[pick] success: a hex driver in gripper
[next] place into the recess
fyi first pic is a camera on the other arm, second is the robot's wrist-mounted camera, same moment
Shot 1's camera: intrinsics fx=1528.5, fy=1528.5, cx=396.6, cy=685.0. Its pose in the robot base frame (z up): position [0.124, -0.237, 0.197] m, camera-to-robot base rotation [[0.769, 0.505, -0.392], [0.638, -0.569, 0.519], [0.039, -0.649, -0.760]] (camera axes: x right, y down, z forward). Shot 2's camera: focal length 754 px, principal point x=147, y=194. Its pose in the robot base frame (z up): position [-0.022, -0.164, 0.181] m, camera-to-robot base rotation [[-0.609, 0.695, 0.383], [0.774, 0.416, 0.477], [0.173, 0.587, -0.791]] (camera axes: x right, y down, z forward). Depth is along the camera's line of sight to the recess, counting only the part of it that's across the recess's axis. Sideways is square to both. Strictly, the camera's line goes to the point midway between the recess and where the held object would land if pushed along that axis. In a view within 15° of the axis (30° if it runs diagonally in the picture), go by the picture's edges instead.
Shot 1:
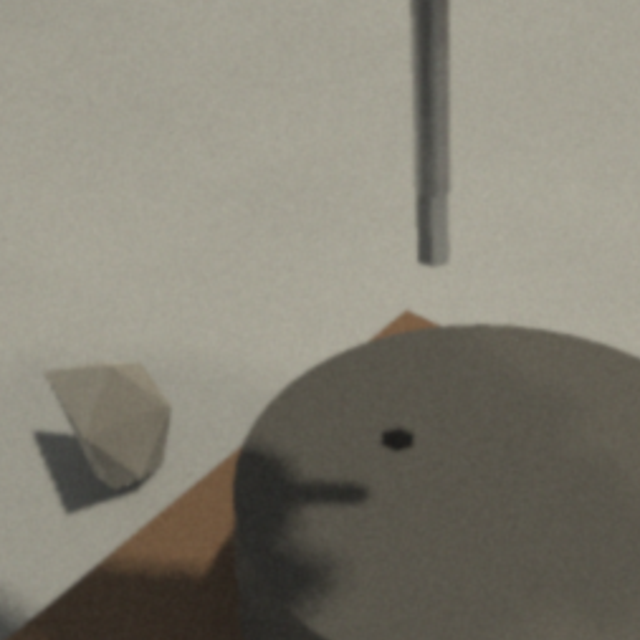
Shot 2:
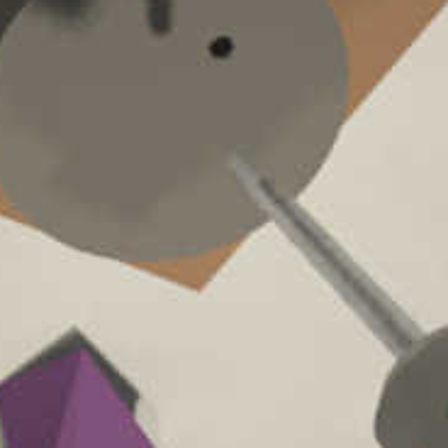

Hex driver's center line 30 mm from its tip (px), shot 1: x=430, y=34
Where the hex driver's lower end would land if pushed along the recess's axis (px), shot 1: x=420, y=465
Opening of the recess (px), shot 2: x=221, y=47
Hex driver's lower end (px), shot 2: x=238, y=162
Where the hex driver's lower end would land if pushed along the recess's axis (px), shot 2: x=192, y=66
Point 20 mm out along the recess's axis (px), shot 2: x=247, y=93
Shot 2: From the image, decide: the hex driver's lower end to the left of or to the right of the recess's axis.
Left
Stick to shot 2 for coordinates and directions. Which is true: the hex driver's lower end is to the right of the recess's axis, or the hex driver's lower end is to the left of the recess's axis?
Left
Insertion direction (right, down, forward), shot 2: [-0.17, -0.59, 0.79]
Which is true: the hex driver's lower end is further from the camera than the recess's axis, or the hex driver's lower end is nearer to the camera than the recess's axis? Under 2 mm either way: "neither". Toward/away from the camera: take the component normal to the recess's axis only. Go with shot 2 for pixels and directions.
neither
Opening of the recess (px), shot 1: x=397, y=438
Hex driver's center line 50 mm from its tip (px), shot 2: x=415, y=350
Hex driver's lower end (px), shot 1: x=433, y=260
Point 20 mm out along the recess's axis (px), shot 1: x=402, y=335
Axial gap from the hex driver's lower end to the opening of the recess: 3.7 cm
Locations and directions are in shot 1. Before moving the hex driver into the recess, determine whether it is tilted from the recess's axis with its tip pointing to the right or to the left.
Right
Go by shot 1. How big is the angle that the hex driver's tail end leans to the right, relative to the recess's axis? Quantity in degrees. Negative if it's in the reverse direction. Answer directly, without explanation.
-4
